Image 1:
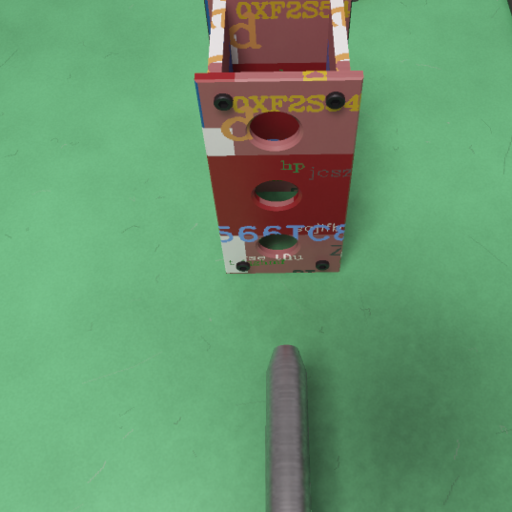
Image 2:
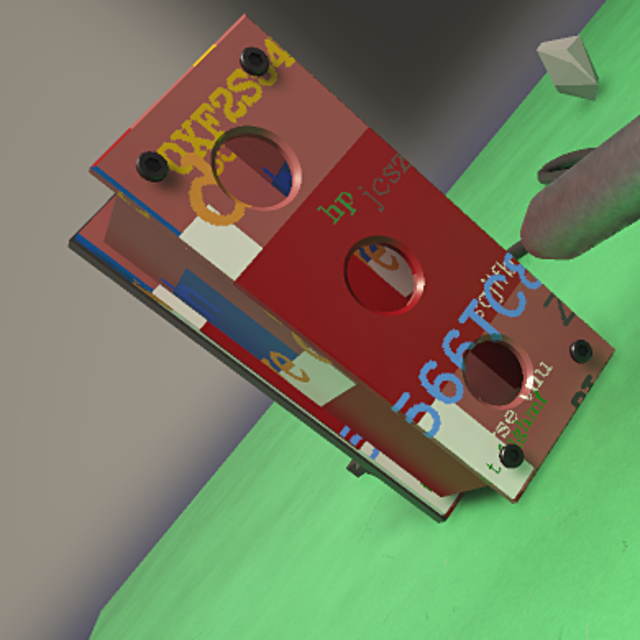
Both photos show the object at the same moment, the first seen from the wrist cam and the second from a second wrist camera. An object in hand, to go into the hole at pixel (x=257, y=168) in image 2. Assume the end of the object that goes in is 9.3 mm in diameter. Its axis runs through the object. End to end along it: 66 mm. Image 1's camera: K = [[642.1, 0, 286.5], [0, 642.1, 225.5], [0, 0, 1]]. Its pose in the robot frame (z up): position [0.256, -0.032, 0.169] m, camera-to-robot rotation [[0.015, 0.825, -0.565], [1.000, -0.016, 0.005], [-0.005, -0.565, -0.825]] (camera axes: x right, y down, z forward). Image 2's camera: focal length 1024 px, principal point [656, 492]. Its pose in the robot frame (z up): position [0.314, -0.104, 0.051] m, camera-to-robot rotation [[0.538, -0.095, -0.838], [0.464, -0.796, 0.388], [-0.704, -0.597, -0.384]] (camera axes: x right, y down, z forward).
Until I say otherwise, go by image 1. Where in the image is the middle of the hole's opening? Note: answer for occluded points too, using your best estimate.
[274, 131]
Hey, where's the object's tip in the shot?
[286, 349]
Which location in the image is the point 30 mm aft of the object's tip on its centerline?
[288, 486]
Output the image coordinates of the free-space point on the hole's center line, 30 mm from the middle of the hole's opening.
[275, 245]
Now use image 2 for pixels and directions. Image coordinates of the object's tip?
[540, 237]
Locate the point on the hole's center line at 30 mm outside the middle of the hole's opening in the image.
[307, 81]
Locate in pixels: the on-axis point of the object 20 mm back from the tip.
[616, 185]
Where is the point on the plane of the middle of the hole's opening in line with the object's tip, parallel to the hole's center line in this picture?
[438, 307]
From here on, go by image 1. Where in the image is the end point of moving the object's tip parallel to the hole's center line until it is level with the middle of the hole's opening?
[283, 217]
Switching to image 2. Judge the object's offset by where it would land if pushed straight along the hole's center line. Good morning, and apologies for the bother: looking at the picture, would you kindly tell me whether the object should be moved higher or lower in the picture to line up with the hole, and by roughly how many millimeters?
Higher, by 17 mm
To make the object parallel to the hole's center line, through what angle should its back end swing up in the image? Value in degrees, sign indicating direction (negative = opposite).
0
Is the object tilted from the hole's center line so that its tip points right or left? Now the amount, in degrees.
0 deg
